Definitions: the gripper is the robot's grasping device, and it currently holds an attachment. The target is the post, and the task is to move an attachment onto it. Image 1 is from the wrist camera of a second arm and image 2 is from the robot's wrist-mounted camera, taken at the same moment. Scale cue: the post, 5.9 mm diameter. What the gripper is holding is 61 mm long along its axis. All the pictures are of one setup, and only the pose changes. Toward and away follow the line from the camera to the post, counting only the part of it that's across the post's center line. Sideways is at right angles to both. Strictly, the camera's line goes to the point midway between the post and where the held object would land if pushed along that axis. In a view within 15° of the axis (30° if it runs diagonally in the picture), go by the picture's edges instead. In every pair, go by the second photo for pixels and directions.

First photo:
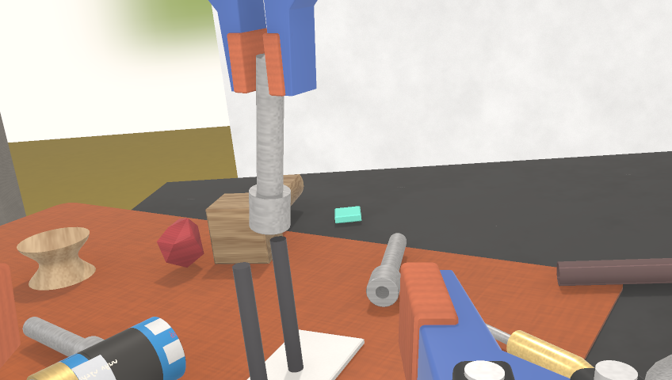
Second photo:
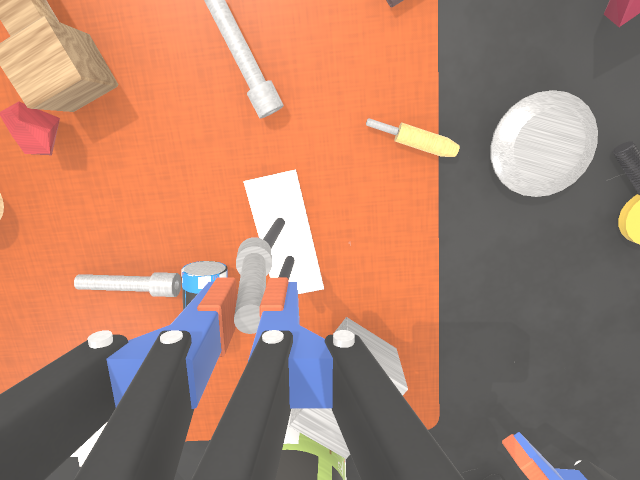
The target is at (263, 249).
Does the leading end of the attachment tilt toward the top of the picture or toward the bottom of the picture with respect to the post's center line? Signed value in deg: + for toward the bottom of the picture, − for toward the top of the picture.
0
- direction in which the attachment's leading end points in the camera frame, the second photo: [-0.15, -0.28, 0.95]

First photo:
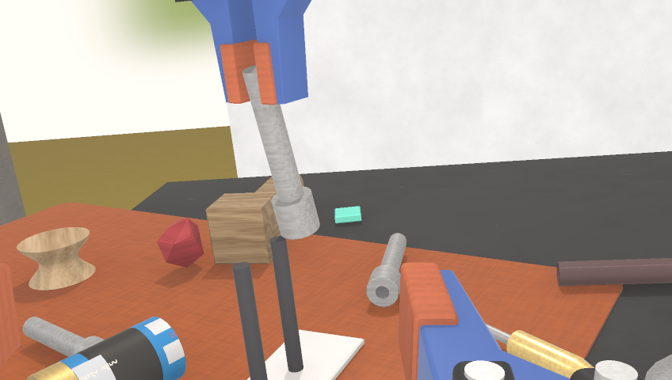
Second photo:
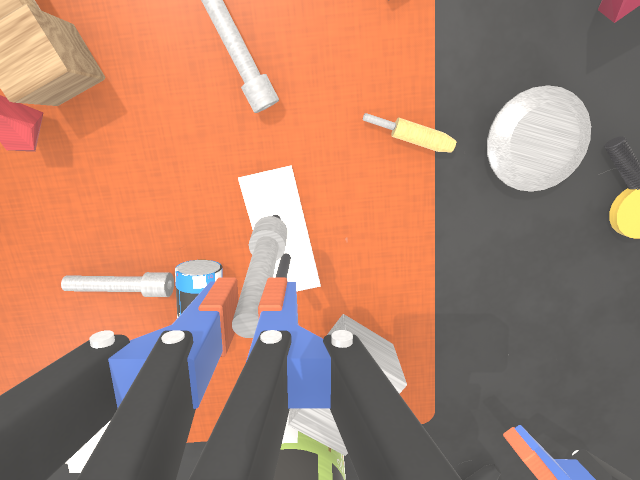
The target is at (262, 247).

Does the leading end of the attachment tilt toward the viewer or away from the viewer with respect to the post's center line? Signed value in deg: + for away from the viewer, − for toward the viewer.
-10
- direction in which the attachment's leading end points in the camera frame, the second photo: [-0.01, -0.47, 0.89]

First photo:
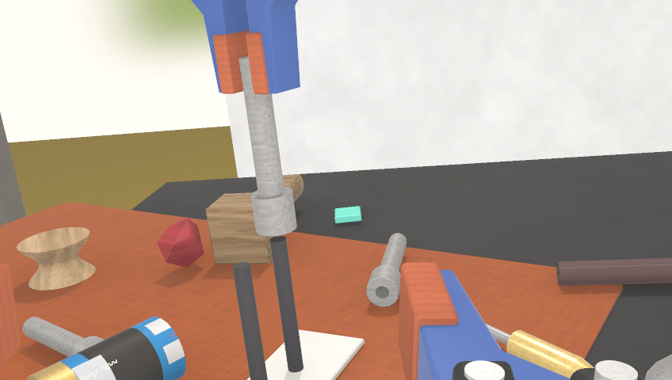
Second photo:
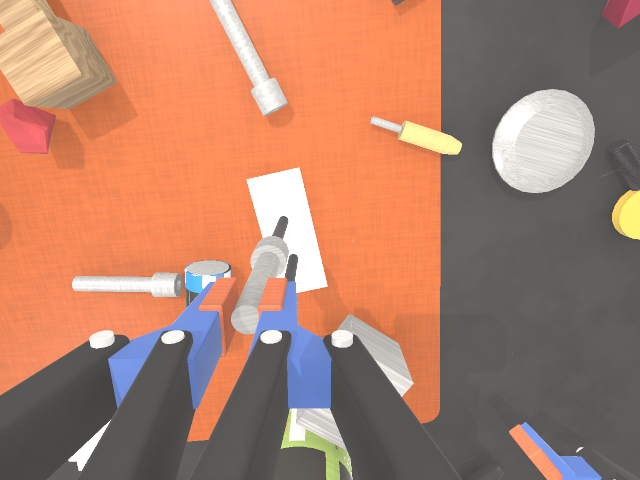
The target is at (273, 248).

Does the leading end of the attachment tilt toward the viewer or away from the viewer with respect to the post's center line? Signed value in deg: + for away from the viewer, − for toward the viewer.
0
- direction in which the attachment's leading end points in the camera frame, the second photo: [-0.01, -0.29, 0.96]

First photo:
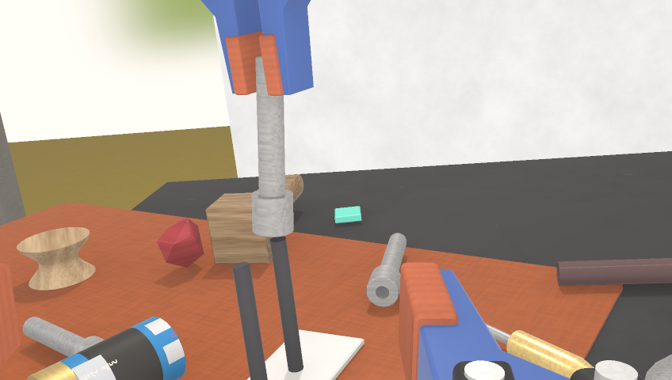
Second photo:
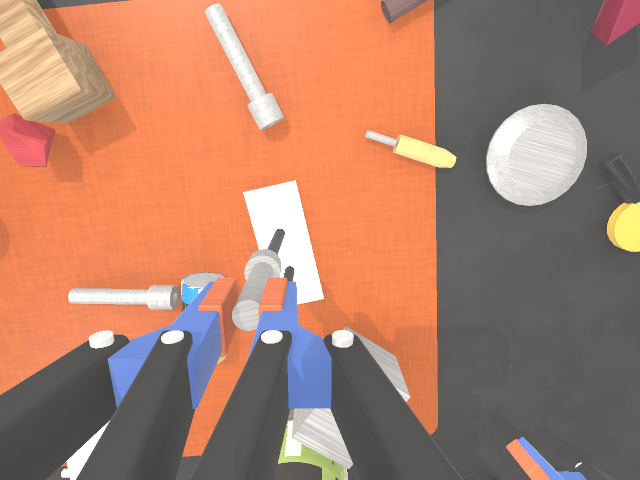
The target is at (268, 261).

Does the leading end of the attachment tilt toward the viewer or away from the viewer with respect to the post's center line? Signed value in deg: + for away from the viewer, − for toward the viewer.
6
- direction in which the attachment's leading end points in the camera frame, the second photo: [-0.07, -0.17, 0.98]

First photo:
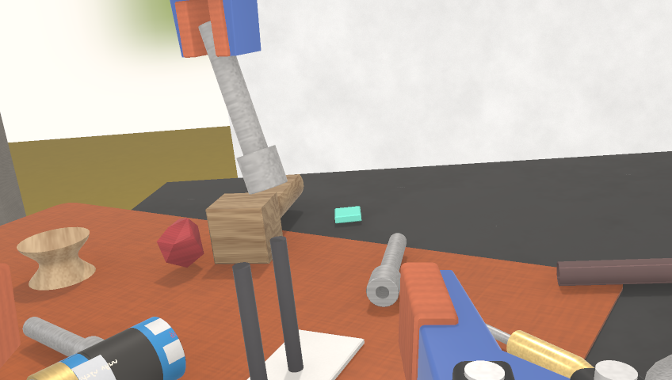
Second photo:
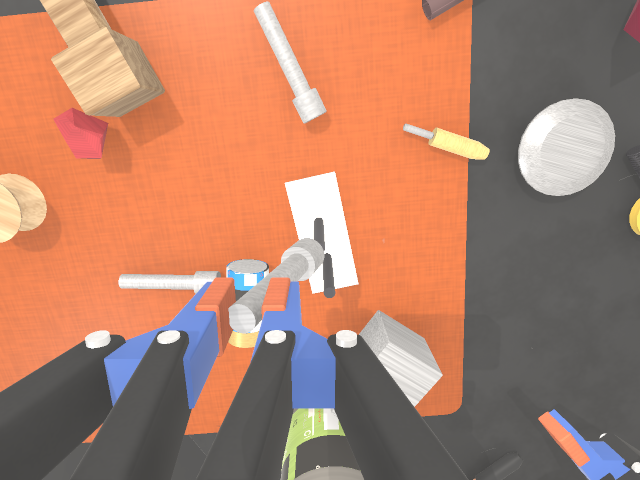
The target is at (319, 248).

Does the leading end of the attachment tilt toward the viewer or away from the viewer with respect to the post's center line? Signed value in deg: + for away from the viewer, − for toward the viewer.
0
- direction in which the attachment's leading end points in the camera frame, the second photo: [0.29, -0.27, 0.92]

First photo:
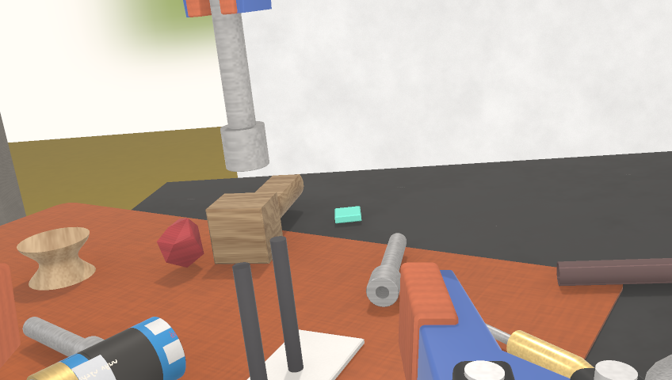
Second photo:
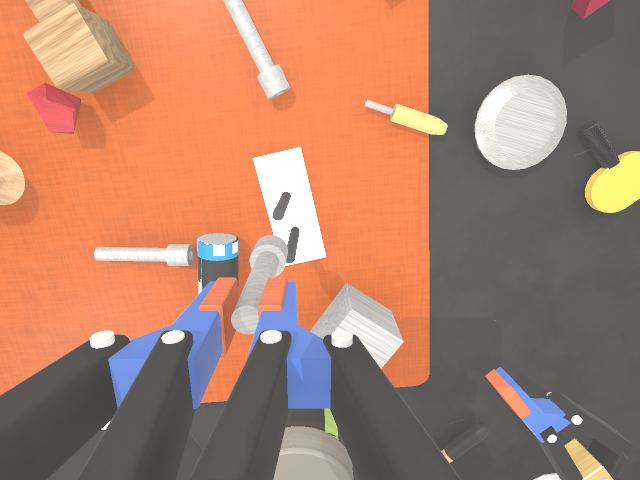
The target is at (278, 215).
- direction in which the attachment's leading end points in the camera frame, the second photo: [-0.01, -0.30, 0.95]
